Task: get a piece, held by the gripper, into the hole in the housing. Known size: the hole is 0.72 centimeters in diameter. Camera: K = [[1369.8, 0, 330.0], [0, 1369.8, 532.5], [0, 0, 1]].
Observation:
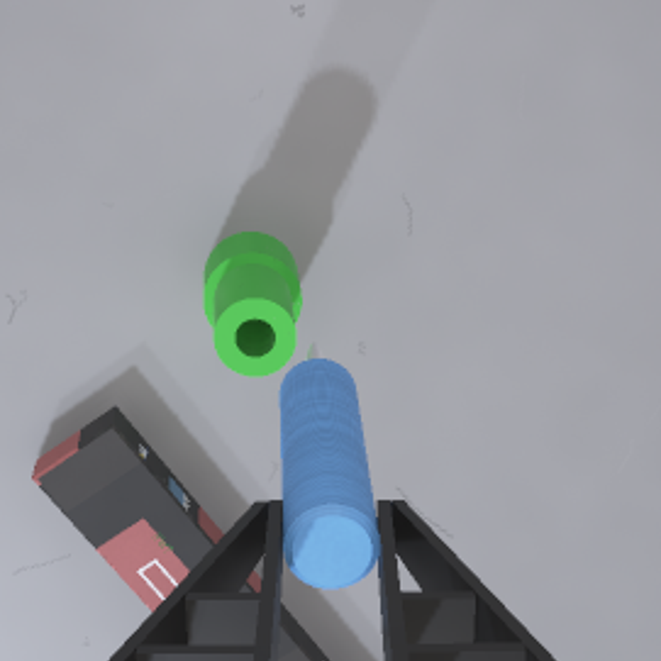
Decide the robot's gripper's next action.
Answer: Shift the piece 9.5 mm left and 6.2 mm away from the camera. Then guide it straight in.
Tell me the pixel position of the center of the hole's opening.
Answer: [255, 338]
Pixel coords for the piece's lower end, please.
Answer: [313, 346]
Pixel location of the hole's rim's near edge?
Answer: [252, 318]
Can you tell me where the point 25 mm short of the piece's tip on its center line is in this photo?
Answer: [319, 408]
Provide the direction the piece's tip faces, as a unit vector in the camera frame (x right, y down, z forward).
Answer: [-0.04, -0.47, 0.88]
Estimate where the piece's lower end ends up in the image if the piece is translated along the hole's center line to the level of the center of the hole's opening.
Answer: [305, 298]
